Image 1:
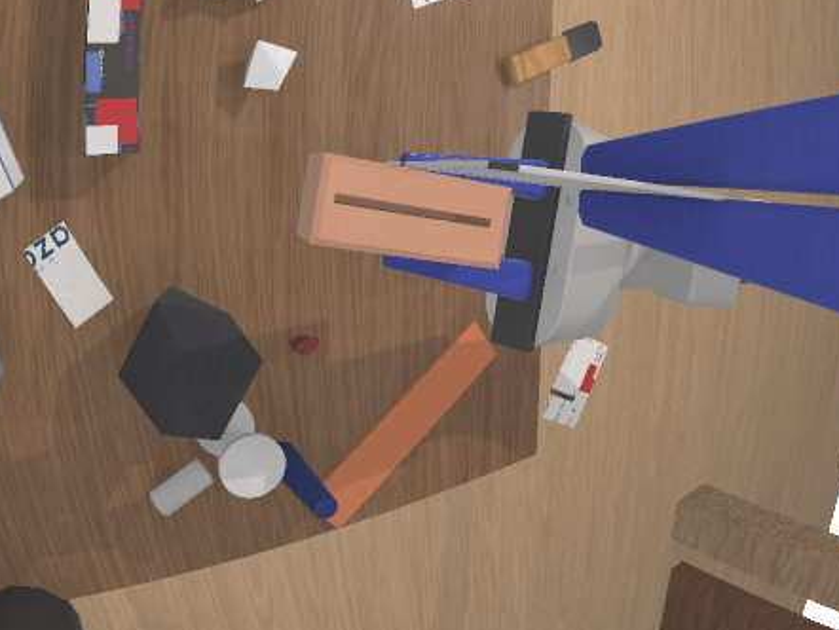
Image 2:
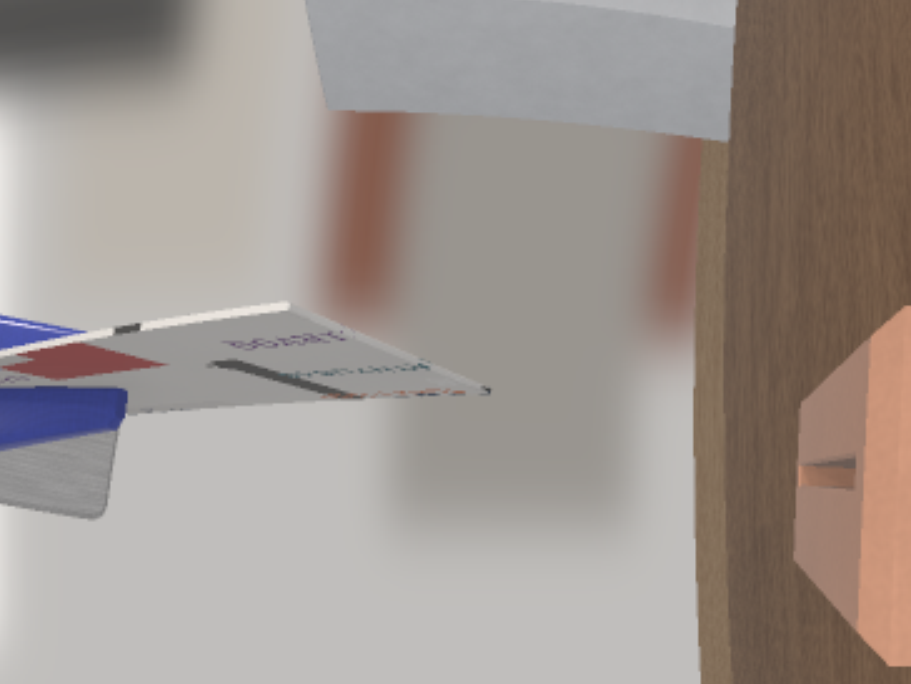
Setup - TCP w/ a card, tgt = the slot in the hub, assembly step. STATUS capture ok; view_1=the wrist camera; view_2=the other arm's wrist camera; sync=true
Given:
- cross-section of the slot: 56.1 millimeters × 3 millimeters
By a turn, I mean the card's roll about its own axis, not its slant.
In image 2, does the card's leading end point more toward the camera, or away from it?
Toward
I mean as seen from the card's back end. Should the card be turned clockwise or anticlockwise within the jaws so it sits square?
Anticlockwise
